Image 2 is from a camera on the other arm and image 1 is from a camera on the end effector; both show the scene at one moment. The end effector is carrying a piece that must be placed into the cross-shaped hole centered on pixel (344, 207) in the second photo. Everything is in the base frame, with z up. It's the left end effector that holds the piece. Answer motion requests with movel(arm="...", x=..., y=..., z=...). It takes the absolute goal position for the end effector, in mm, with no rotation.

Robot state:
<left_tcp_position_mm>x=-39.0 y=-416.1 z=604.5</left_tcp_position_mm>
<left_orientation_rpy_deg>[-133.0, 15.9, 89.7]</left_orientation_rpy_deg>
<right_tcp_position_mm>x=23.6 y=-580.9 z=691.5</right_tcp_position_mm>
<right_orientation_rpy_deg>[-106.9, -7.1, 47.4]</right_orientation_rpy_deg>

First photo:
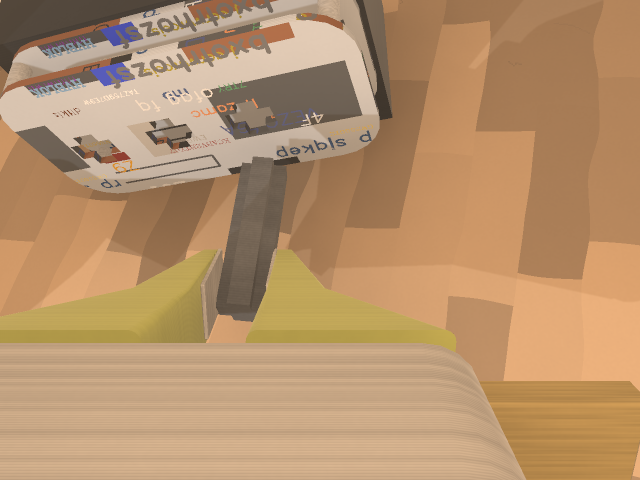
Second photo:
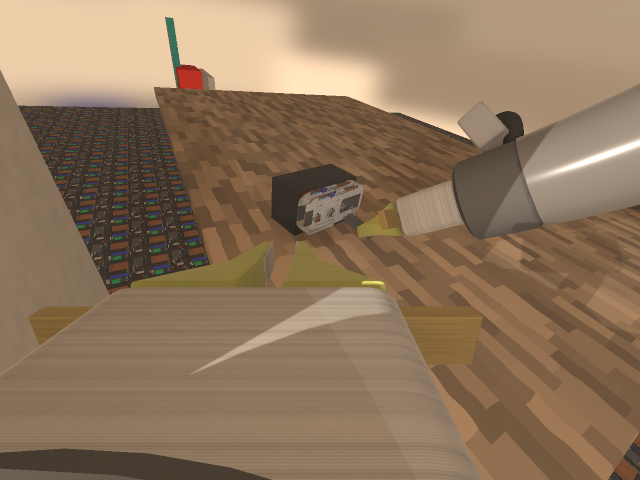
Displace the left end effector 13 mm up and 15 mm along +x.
movel(arm="left", x=-24.0, y=-416.1, z=617.5)
